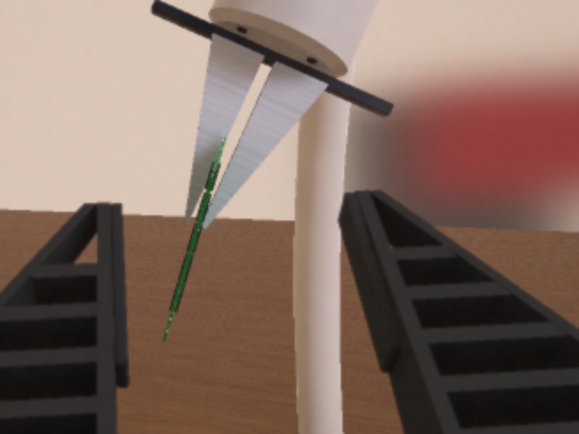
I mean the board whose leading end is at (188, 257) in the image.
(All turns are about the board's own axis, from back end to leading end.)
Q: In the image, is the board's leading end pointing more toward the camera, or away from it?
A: Toward
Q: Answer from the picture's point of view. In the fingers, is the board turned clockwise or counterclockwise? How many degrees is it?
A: 8.0° counterclockwise
